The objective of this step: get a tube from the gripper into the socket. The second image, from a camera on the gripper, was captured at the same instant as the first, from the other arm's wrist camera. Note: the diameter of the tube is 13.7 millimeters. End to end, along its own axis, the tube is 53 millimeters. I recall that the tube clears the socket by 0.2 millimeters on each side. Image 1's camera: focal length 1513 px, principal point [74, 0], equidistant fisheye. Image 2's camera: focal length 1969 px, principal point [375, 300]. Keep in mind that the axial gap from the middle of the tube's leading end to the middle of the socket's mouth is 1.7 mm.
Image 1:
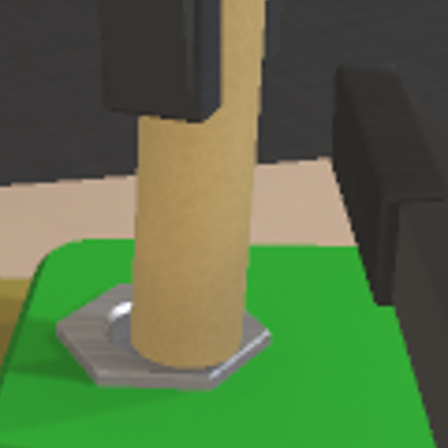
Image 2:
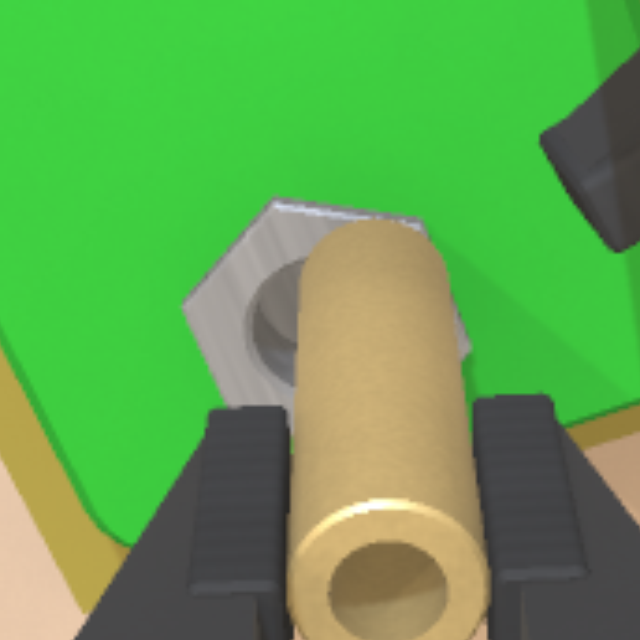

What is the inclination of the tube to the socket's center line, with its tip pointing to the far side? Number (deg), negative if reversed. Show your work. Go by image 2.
If it were straight, the tube would be seen about 25° from end-on
It's seen about 23° from end-on
Its back end leans 25 - 23 = 2° to the near side, so its tip points to the far side
Final answer: 2
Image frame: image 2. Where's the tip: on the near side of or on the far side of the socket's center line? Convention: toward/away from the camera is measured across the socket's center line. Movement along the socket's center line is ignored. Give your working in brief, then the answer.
Image 2: tip at [374, 288], socket at [327, 331]
Image 1: tip at [185, 338], socket at [162, 326]
Let g be the gap along the axis, d the offset away from image 2's camera, and s the offset to the right in image 2
s ≈ 4.4 mm
In image 2 it looks -3.9 mm out along the axis: 0.44 g + 0.9 d - 0.02 s = -3.9
In image 1 it looks -1.5 mm out along the axis: 0.87 g + 0.2 d - 0.45 s = -1.5
Solving: g = 1.7 mm, d = -5.1 mm
Final answer: near side
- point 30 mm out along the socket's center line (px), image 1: [163, 107]
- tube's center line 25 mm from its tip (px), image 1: [196, 154]
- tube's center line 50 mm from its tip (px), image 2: [387, 569]
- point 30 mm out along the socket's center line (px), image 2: [326, 498]
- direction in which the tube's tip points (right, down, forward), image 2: [-0.02, -0.39, 0.92]
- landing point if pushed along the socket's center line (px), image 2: [374, 280]
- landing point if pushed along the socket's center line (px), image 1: [185, 350]
